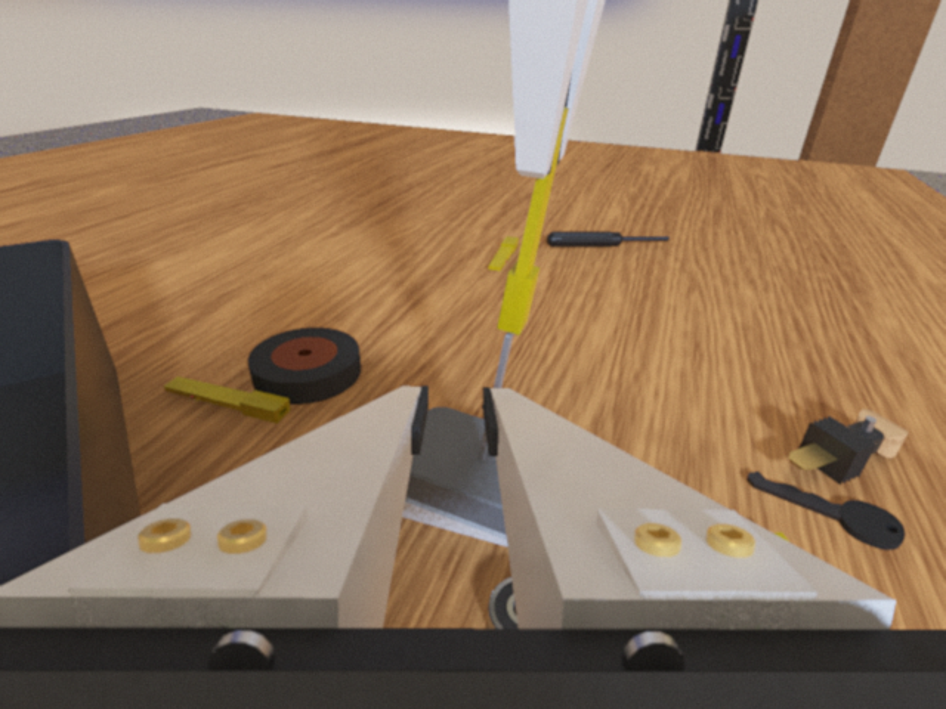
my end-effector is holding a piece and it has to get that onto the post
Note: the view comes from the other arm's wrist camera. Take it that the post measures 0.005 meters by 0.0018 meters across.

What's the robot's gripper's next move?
It's lined up and straight, so slide it straight on.
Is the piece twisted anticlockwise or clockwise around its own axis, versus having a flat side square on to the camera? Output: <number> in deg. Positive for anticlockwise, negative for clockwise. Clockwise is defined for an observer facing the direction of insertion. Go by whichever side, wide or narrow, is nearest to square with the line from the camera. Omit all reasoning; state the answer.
-9
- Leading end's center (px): [512, 324]
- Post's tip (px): [510, 332]
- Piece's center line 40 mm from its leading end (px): [540, 197]
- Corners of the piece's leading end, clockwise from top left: [505, 314], [527, 320], [519, 336], [496, 329]
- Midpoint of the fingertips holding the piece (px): [540, 168]
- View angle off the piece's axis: 61°
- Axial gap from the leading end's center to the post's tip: 3 mm
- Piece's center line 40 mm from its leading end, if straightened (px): [540, 197]
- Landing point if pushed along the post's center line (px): [510, 332]
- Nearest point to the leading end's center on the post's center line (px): [511, 324]
